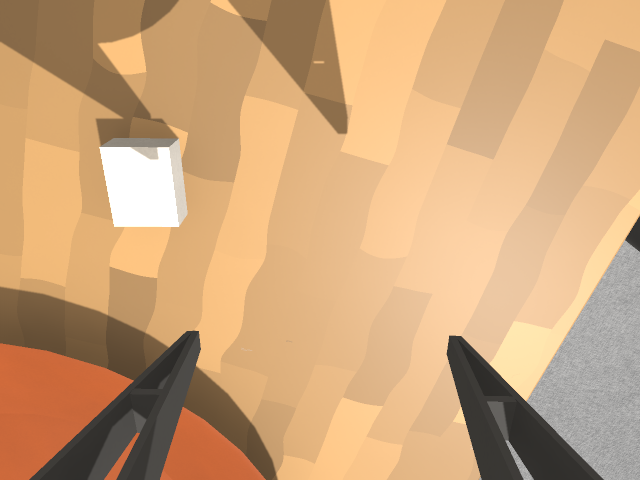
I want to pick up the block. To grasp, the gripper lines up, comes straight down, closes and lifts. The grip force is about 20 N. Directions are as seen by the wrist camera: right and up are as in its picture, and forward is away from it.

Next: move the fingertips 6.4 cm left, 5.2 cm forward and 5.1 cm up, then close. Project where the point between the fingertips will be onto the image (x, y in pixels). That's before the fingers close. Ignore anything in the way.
(146, 174)

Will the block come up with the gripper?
Yes

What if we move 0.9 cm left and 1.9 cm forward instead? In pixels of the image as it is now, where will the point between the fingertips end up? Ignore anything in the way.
(292, 329)

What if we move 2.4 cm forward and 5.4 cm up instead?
(323, 151)
